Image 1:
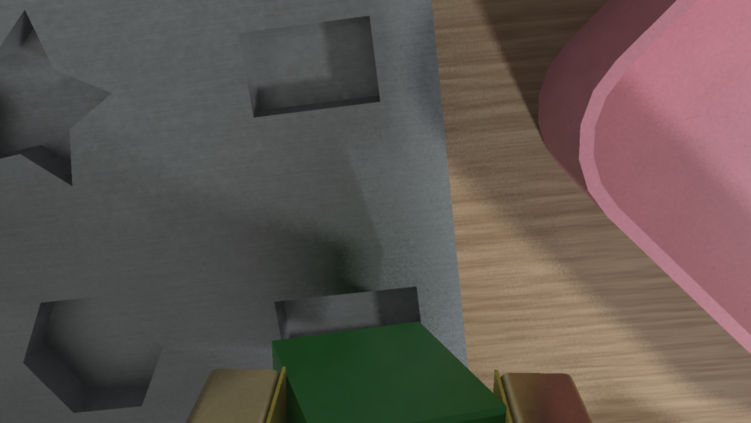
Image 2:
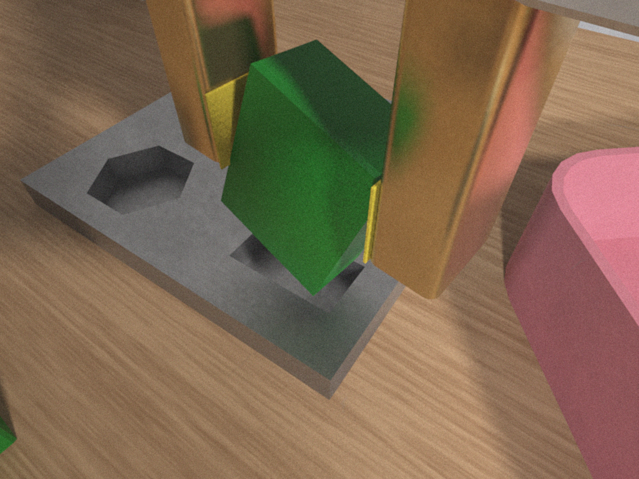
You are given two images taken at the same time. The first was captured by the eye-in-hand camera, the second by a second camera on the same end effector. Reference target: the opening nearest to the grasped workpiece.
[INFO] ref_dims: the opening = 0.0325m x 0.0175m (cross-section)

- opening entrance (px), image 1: [350, 328]
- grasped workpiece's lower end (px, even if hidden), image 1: [347, 366]
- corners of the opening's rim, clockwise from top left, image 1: [274, 301], [416, 286], [424, 355], [286, 369]
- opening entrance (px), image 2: [296, 261]
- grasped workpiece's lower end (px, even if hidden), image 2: [289, 231]
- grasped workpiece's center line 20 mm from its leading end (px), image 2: [313, 180]
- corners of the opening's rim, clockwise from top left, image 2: [229, 255], [269, 217], [365, 266], [328, 313]
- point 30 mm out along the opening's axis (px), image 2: [290, 175]
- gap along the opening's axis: 14 mm
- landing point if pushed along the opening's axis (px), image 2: [292, 265]
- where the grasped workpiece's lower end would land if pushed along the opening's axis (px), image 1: [351, 336]

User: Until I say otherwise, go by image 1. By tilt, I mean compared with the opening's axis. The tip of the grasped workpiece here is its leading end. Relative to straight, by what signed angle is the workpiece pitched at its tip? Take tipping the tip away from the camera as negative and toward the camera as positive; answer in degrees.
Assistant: -8.1°

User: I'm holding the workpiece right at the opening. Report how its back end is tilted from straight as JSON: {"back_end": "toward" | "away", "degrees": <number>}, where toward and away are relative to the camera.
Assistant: {"back_end": "toward", "degrees": 8.1}

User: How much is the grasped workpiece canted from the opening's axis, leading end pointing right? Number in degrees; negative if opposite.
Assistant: -18.0

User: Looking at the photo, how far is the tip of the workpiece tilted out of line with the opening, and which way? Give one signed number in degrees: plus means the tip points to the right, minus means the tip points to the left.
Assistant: -18.0°

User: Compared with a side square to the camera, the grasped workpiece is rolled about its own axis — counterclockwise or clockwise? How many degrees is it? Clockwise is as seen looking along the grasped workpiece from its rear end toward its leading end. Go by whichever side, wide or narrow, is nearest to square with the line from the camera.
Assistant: 28.8 degrees clockwise

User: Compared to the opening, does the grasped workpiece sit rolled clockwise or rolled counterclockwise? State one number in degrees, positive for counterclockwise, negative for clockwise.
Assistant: -7.4

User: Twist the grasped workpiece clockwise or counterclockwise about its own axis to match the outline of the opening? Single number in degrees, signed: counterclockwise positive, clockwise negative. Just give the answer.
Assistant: 7.4

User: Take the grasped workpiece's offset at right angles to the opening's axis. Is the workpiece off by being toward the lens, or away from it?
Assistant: Away from the lens, 2 mm.

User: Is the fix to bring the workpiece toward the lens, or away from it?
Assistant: Toward the lens, 2 mm.

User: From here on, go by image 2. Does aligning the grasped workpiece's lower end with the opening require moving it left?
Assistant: no

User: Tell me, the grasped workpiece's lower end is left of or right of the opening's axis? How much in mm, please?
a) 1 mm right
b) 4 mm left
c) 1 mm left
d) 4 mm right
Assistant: c

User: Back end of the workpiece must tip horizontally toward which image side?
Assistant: Left

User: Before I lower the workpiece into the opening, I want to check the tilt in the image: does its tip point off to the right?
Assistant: No
